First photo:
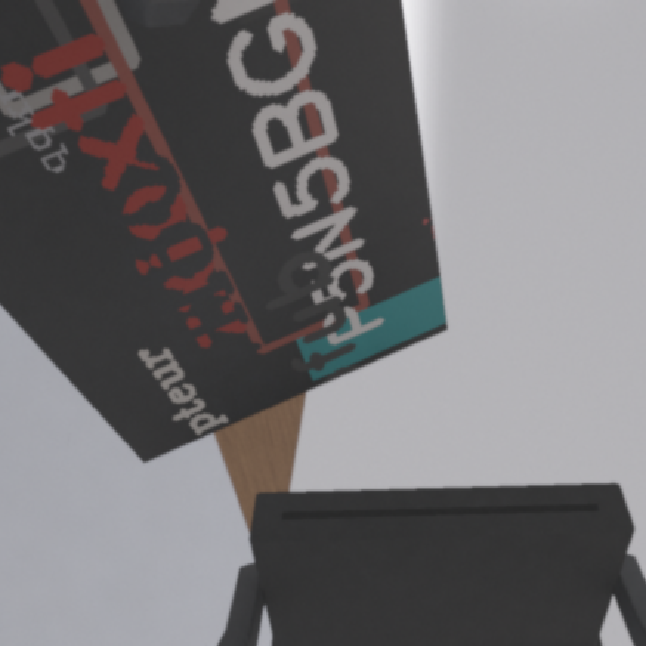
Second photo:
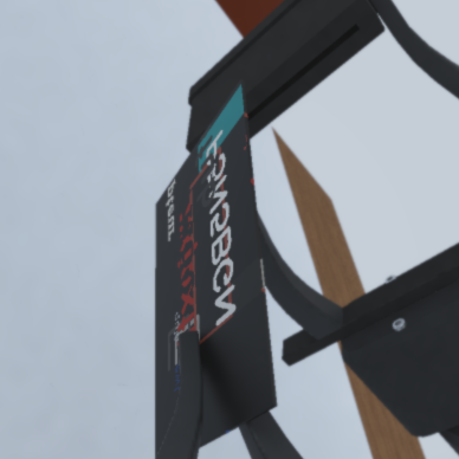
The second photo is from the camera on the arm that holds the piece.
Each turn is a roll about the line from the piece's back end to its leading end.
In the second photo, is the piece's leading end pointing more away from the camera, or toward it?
away
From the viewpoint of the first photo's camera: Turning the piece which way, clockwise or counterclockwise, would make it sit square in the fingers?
counterclockwise
